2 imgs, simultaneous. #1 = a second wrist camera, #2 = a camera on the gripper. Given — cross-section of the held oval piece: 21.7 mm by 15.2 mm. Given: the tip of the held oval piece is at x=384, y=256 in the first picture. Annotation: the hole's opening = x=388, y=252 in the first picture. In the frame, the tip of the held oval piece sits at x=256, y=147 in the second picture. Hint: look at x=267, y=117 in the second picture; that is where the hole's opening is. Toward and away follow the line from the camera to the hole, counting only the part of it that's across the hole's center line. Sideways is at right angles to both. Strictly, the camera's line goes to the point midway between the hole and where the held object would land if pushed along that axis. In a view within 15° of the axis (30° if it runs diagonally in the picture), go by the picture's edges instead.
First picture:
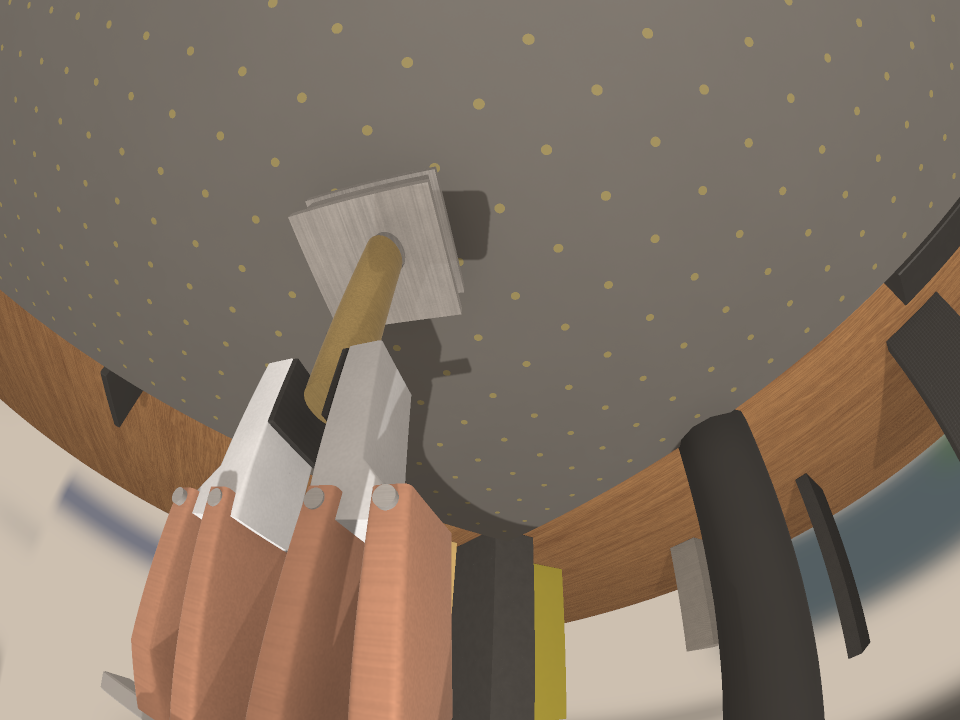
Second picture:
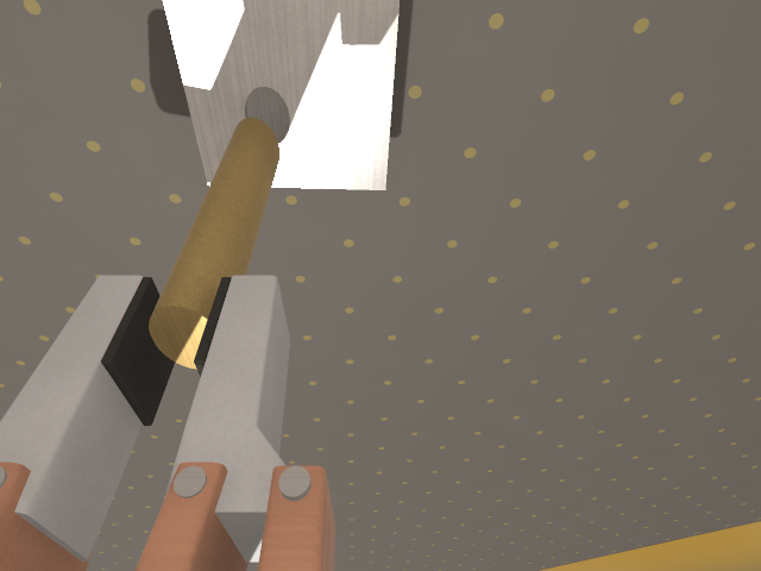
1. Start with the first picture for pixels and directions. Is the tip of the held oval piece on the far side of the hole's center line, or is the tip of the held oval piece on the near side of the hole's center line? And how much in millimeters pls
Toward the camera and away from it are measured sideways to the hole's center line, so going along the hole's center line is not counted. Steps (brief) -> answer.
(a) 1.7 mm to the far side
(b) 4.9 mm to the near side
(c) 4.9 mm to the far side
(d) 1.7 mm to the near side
The first picture: leading end at x=384, y=256, hole at x=388, y=252
The second picture: leading end at x=256, y=147, hole at x=267, y=117
Let g be the gap along the axis, d the offset away from the first picture's camera, and s the offset to the right in the first picture
s ≈ -1.0 mm
In the first picture it looks 2.4 mm out along the axis: 0.51 g + 0.86 d = 2.4
In the second picture it looks 10.7 mm out along the axis: 0.49 g - 0.81 d - 0.32 s = 10.7
Solving: g = 13.0 mm, d = -4.9 mm
Final answer: b

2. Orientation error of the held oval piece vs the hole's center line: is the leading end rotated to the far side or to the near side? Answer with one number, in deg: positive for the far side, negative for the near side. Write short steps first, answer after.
Leading end at x=384, y=256
50 mm back along its center line: x=357, y=331
If it were straight, that would be at x=350, y=327
The difference has a component of 0.9 px to the far side
At about 2.17 px/mm, that's 0.9 / 2.17 = 0.4 mm
Its back end leans asin(0.4 / 50) = 0° that way
Final answer: 0

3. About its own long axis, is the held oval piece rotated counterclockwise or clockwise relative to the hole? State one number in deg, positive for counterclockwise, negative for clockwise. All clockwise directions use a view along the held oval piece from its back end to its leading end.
3

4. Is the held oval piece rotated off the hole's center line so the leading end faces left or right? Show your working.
Leading end at x=384, y=256
50 mm back along its center line: x=357, y=331
If it were straight, that would be at x=350, y=327
The difference has a component of 7.5 px right
At about 2.91 px/mm, that's 7.5 / 2.91 = 2.6 mm
Its back end leans asin(2.6 / 50) = 3° that way, so its leading end points left
Final answer: Left
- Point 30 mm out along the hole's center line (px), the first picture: x=372, y=286
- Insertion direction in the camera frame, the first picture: [0.04, -0.68, 0.73]
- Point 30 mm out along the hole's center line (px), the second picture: x=255, y=165
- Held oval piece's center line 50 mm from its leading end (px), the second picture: x=222, y=242
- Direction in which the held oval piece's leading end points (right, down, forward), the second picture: [0.00, -0.70, 0.71]
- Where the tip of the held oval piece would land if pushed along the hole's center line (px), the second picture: x=262, y=128
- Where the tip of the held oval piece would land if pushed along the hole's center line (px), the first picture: x=390, y=243

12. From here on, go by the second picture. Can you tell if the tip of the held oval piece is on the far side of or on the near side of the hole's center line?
Far side
